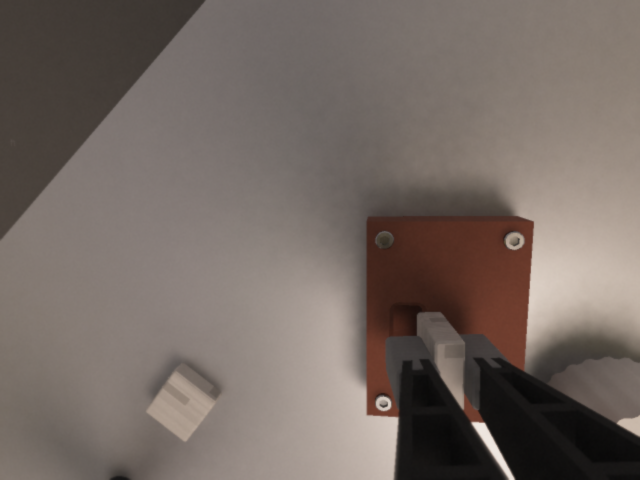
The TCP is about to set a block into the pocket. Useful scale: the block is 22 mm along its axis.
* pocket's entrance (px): (407, 338)
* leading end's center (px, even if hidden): (429, 342)
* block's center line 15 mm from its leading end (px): (442, 365)
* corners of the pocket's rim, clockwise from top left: (393, 306), (422, 307), (421, 370), (393, 369)
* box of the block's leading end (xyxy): [418, 312, 439, 370]
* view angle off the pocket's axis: 23°
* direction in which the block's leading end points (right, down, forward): [0.02, -0.17, 0.99]
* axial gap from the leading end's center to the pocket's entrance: 0.3 cm
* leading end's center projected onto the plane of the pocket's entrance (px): (428, 339)
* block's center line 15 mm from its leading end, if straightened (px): (435, 364)

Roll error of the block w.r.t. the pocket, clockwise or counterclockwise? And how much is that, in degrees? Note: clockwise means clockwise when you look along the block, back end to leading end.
1° counterclockwise

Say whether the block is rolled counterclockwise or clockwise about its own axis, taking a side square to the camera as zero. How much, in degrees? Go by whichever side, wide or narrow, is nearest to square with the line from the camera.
28° clockwise

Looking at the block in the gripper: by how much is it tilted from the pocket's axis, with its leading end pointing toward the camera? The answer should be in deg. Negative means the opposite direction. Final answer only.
2
